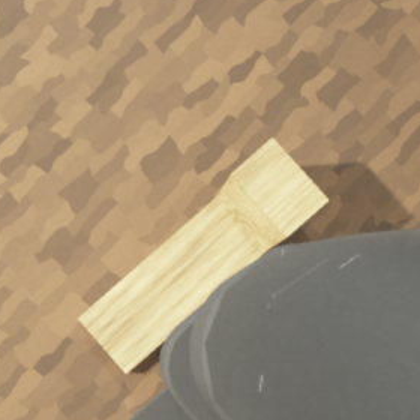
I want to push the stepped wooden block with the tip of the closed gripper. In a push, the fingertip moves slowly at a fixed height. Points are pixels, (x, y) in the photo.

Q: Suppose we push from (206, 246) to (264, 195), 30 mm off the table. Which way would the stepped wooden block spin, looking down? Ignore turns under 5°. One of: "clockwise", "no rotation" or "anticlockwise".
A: no rotation
